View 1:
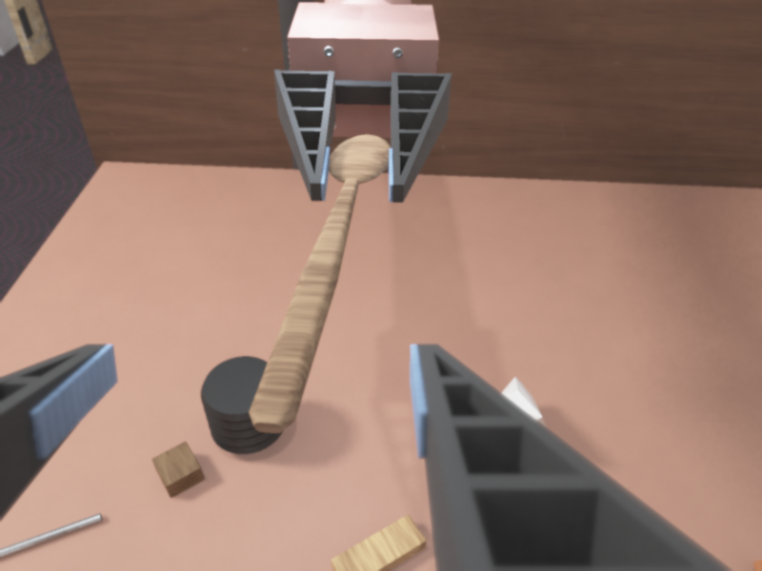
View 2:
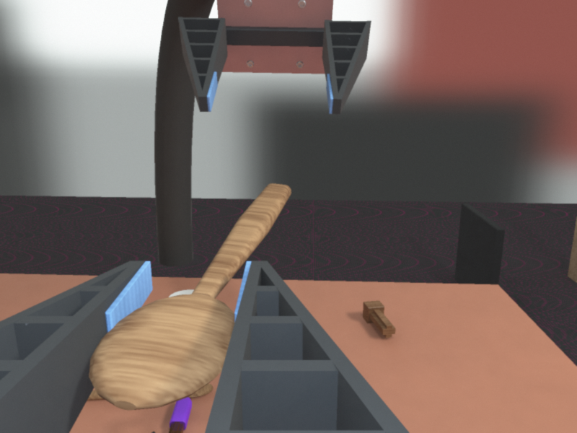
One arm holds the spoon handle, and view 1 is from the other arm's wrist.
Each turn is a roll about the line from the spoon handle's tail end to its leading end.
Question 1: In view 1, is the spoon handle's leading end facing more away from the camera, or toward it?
Toward
